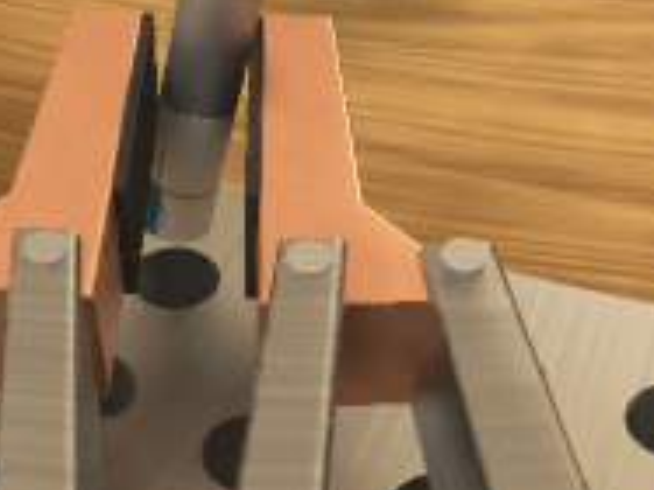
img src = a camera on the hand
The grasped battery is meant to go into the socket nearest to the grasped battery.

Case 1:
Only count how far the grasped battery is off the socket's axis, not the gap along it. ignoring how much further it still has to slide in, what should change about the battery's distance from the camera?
make it closer

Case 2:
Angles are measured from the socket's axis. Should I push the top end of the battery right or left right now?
Left

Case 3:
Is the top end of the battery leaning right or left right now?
Right

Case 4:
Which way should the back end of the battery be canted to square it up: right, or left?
It should be canted left.
